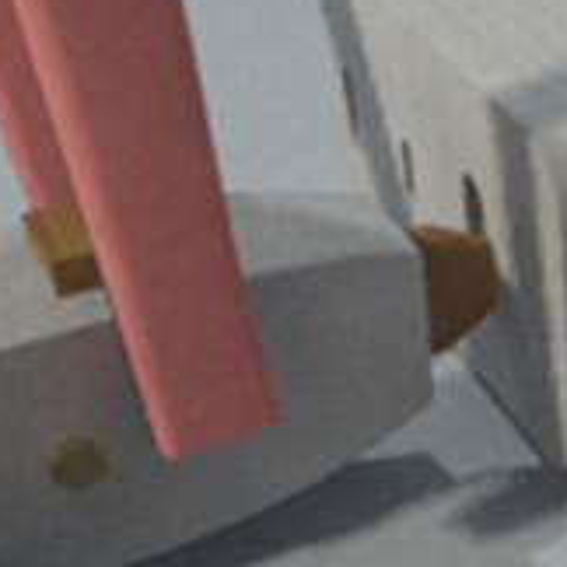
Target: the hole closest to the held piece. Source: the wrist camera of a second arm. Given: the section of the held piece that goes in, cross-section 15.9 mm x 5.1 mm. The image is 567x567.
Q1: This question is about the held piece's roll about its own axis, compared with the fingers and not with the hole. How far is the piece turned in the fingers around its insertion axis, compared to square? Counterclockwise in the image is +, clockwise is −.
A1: -22°

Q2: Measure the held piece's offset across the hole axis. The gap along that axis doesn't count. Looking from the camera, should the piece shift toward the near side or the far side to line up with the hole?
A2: Far side

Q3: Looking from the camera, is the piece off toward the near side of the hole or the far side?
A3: Near side

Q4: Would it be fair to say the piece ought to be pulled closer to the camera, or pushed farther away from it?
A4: pushed

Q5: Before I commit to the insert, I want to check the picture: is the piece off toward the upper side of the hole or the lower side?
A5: It's off toward the lower side in the picture.

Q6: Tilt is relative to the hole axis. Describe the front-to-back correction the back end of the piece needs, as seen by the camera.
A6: Leaning away from the camera

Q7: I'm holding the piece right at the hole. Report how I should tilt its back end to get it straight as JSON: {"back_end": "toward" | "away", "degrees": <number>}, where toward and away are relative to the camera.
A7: {"back_end": "away", "degrees": 3}

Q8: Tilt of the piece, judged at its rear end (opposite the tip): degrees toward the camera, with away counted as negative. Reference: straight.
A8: 3°
